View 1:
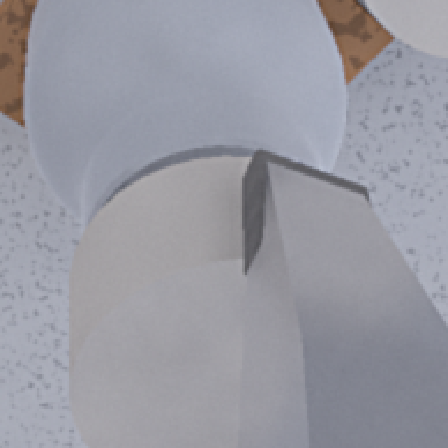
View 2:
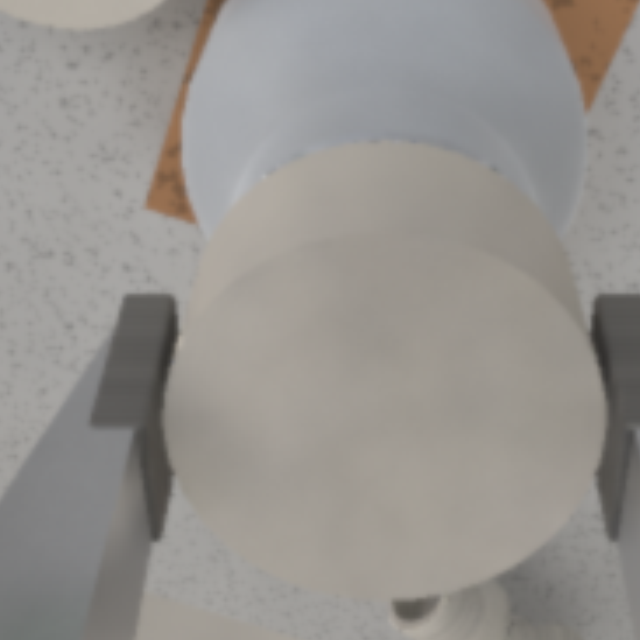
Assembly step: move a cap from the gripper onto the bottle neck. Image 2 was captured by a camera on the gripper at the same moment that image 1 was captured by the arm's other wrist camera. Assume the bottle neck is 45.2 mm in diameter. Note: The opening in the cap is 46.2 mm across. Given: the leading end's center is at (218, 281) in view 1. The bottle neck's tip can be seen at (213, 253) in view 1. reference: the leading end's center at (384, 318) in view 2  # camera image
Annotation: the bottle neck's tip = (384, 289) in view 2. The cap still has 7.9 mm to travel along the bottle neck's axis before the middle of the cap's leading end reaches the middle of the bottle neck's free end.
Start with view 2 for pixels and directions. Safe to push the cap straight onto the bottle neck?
Yes. It's lined up and straight, so push it straight on.

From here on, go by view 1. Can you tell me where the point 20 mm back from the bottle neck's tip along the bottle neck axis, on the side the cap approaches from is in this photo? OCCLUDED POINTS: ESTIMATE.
(227, 329)

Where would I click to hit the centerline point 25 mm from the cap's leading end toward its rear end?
(238, 387)

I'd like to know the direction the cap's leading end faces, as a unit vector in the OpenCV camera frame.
[-0.13, -0.63, 0.77]

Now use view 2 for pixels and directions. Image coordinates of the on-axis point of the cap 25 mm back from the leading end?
(384, 428)

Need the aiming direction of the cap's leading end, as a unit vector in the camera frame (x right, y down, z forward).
[0.00, -0.47, 0.88]

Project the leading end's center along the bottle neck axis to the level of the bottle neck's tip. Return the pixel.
(384, 289)

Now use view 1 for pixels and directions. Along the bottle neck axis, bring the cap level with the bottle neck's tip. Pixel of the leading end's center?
(213, 253)
